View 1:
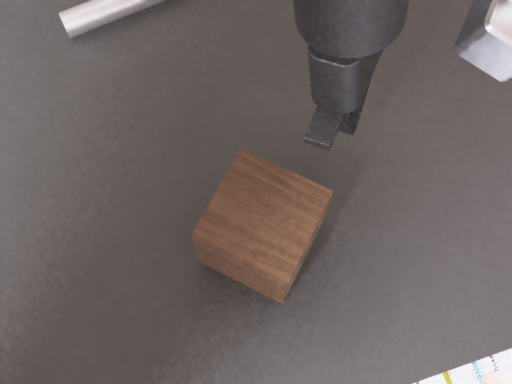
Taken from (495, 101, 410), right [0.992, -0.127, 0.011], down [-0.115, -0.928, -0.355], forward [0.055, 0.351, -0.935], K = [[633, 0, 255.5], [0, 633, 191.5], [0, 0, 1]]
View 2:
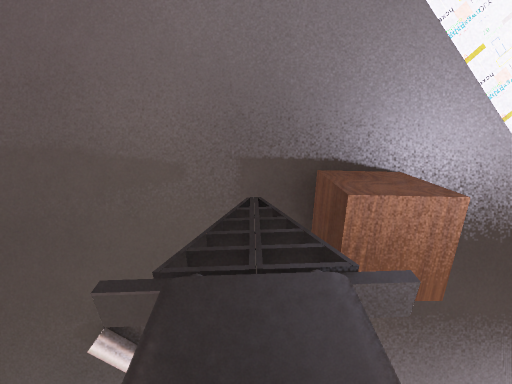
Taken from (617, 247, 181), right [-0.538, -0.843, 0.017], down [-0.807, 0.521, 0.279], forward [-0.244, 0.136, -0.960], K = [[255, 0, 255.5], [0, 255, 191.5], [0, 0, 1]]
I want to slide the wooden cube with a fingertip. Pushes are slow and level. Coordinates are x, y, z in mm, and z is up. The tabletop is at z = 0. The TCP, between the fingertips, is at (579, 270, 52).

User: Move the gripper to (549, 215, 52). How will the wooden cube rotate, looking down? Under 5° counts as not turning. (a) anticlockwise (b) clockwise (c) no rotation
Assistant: b
